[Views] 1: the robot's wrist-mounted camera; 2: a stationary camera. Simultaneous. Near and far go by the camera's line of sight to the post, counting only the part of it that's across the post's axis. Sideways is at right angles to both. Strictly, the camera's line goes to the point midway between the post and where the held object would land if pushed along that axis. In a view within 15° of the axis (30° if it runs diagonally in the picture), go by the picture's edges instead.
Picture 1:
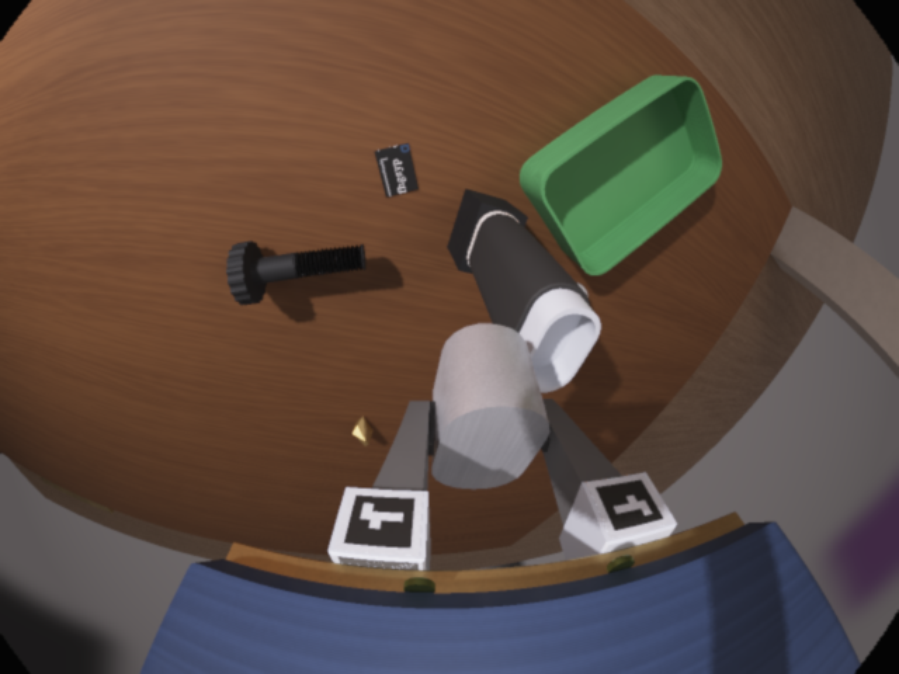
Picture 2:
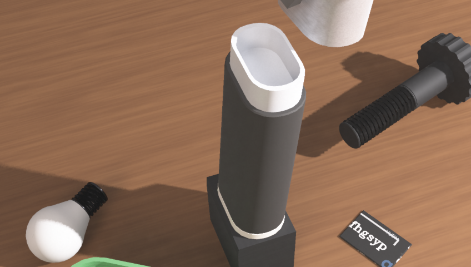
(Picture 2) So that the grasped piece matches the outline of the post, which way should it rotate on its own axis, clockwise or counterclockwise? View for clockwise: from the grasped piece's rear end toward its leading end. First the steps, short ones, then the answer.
Across its leading end, its midline runs from [292, 22] to [347, 7]
Matched to the post, that would run from [290, 19] to [349, 10]
So it's rolled about 7° counterclockwise
Answer: Clockwise
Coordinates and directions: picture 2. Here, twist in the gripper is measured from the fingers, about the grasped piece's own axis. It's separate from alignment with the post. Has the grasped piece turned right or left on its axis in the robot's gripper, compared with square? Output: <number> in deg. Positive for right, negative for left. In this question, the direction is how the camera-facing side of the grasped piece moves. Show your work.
Across its leading end, its midline runs from [292, 22] to [347, 7]
Square in the fingers, that would run from [295, 25] to [343, 5]
So it's rolled about 9° left
Answer: -9
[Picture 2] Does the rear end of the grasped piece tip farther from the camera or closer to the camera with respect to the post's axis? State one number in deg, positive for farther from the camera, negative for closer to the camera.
5
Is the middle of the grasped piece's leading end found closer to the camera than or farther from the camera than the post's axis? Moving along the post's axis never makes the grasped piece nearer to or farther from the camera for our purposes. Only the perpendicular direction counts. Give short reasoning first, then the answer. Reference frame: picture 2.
Picture 2: leading end at [320, 14], post at [267, 55]
Picture 1: leading end at [478, 375], post at [560, 354]
Let g be the gap along the axis, d the offset away from picture 2's camera, and s the offset to the right in picture 2
s ≈ 20.7 mm
In picture 2 it looks 21.0 mm out along the axis: 0.71 g + 0.71 d - 0.03 s = 21.0
In picture 1 it looks -29.3 mm across the axis (right is positive): -0.99 d - 0.16 s = -29.3
Solving: g = 4.2 mm, d = 26.3 mm
Answer: Farther
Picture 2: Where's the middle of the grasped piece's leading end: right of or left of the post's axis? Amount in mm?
Right, 20.7 mm
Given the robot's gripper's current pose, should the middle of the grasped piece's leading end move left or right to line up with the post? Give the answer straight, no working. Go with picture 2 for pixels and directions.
Left
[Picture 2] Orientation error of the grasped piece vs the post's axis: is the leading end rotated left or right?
Left
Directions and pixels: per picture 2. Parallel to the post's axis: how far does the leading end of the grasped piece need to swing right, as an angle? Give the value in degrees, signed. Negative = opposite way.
2
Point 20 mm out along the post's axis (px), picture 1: [580, 390]
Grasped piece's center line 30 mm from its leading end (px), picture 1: [485, 445]
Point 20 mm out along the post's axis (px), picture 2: [271, 21]
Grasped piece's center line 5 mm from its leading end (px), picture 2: [322, 6]
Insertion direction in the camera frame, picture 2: [-0.05, 0.63, 0.78]
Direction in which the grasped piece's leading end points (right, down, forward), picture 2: [-0.10, 0.69, 0.72]
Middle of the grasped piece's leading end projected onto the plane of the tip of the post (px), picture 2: [319, 22]
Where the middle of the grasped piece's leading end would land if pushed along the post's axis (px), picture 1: [476, 367]
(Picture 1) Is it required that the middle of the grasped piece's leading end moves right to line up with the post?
Yes
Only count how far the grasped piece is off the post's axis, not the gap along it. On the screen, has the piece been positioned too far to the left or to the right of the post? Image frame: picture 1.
It has been positioned too far to the left.
